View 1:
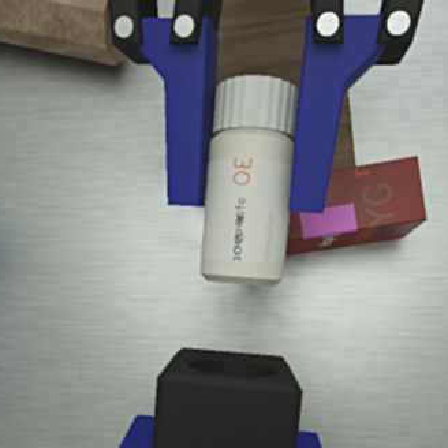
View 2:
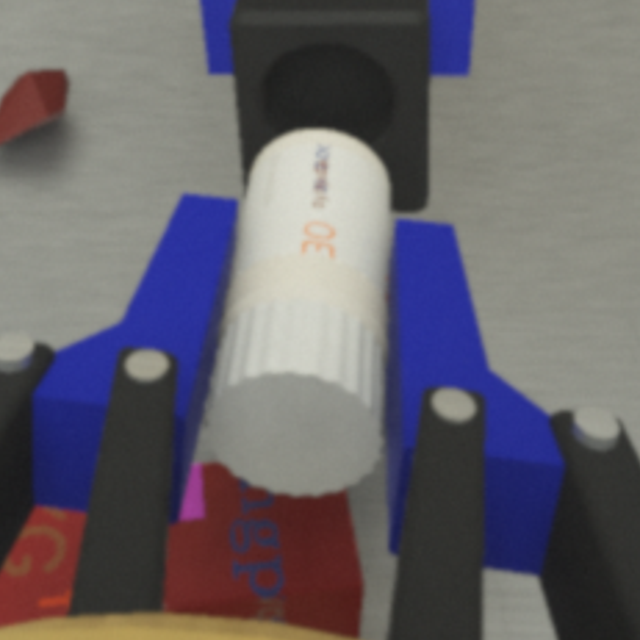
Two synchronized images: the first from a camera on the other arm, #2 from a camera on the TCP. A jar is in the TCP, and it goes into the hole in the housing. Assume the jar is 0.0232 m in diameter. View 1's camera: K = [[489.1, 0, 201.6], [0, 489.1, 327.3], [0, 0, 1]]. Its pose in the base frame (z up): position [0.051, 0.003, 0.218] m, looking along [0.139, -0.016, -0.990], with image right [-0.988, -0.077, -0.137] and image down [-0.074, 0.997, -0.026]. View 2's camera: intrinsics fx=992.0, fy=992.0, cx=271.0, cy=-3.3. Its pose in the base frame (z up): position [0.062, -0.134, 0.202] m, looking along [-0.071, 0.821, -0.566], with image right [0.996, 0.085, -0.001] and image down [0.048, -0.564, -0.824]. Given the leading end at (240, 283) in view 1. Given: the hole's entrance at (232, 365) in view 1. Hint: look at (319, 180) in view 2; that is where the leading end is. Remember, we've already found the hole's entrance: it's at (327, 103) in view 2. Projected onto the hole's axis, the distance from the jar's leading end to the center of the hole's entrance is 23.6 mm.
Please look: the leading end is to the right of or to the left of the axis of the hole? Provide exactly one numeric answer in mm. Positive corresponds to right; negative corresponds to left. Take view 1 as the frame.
0.0
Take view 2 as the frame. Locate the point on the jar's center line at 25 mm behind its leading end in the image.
(309, 285)
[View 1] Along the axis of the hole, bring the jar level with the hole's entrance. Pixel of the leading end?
(232, 365)
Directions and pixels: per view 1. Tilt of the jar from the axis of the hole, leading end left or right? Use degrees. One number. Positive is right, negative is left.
0
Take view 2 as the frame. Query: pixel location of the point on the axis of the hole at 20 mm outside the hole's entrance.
(321, 166)
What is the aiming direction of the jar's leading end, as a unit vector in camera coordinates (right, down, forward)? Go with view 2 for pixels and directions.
[0.11, -0.45, 0.89]
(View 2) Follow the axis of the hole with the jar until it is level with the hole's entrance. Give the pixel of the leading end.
(327, 104)
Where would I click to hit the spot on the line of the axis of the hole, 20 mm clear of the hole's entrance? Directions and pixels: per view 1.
(239, 296)
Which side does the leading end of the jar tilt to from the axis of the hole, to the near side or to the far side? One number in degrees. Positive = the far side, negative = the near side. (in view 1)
0
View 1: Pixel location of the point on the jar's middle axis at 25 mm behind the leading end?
(248, 192)
